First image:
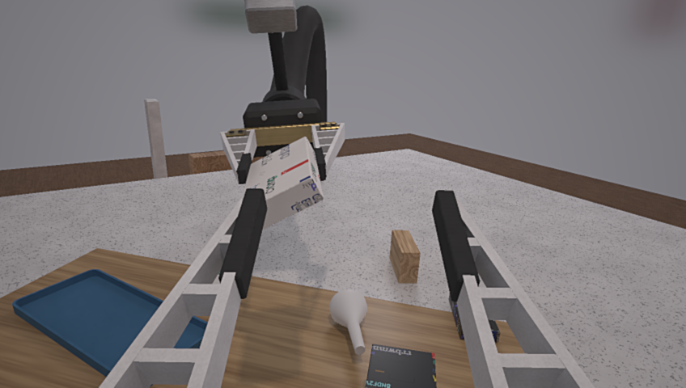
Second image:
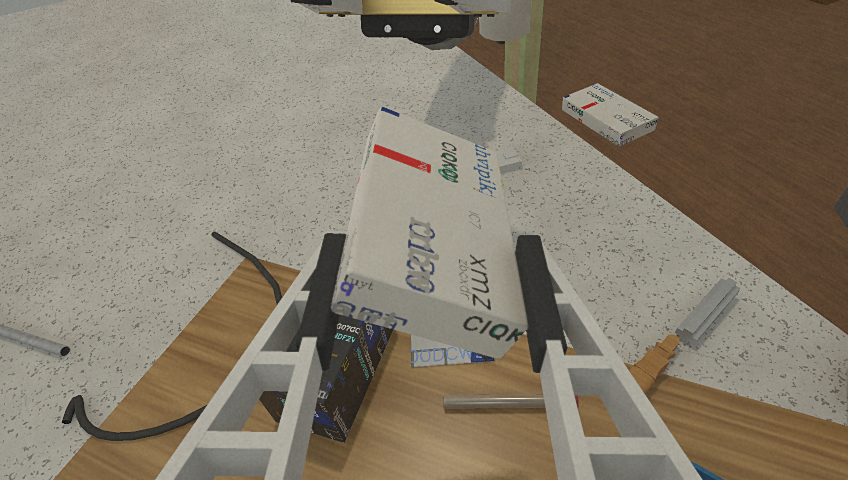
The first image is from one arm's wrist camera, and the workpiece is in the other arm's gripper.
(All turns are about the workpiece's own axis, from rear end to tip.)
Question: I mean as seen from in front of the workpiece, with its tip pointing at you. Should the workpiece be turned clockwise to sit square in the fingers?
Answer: Yes
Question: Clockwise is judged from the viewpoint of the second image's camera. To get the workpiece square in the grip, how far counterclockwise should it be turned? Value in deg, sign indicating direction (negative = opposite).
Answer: 23
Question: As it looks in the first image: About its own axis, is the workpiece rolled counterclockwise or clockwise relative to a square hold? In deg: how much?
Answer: Counterclockwise, 23 degrees
